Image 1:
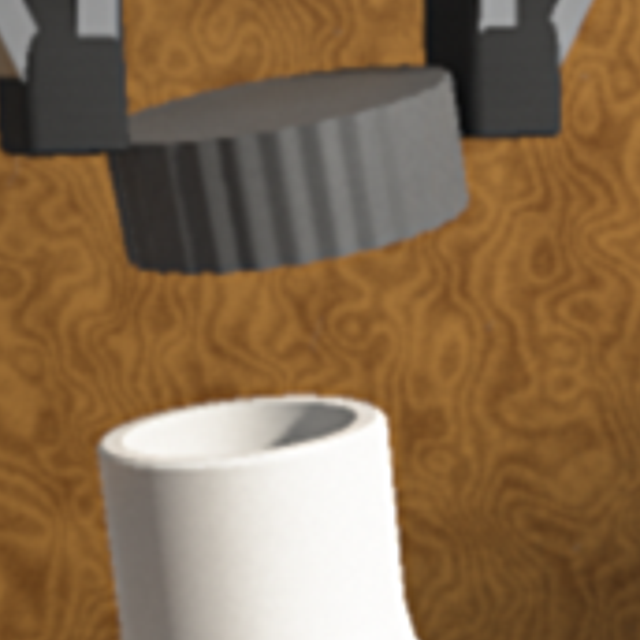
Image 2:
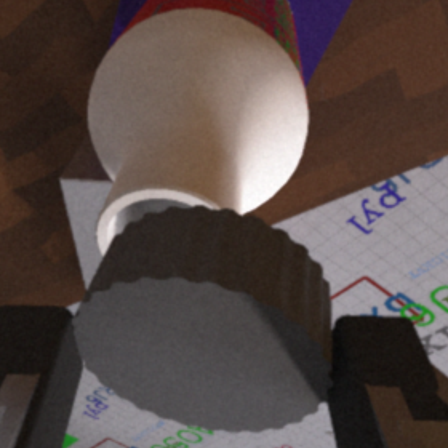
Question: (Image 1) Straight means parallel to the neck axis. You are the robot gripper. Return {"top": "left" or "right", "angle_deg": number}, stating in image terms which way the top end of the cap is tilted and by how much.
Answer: {"top": "left", "angle_deg": 4.0}

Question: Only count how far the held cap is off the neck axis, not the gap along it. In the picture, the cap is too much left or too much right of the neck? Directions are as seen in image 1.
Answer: Too much right

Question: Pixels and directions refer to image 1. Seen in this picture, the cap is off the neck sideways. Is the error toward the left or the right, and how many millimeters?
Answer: Toward the right, 7 mm

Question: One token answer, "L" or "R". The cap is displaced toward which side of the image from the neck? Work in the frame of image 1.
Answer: R

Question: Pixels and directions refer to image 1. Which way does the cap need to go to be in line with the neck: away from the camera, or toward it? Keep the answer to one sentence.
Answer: It needs to go toward the camera.

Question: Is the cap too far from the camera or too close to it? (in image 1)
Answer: Too far from the camera, by 9 mm.

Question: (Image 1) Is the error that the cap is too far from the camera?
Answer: Yes

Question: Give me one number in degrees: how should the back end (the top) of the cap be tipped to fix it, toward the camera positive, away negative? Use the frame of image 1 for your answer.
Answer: -3.6°

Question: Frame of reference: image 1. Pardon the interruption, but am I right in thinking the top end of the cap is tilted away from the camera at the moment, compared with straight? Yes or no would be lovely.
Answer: No
